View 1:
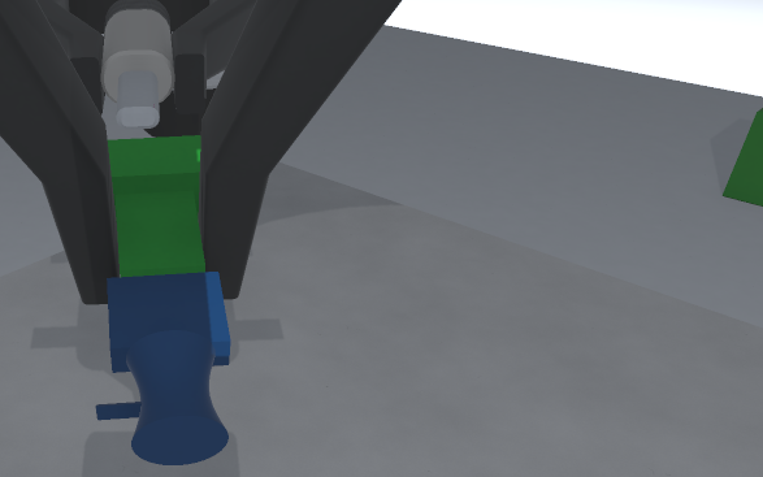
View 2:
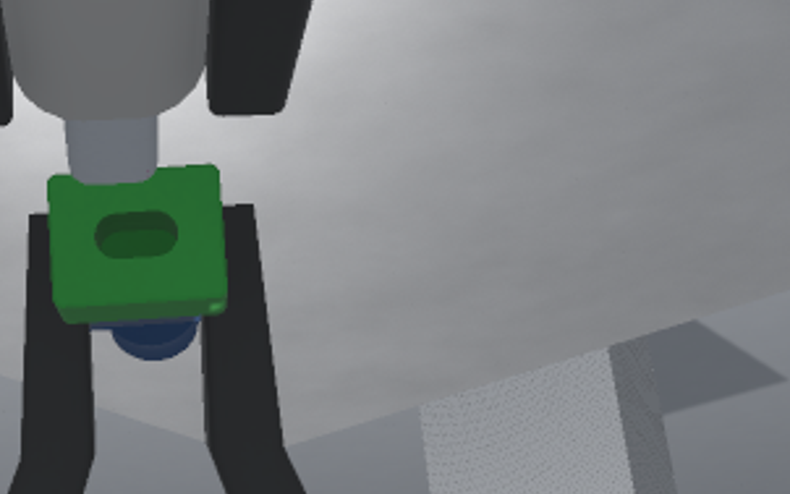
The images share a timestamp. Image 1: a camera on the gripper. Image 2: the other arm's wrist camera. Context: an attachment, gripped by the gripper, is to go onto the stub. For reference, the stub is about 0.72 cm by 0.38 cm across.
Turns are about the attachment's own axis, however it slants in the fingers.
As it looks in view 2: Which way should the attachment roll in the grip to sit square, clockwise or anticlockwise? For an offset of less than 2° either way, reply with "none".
none
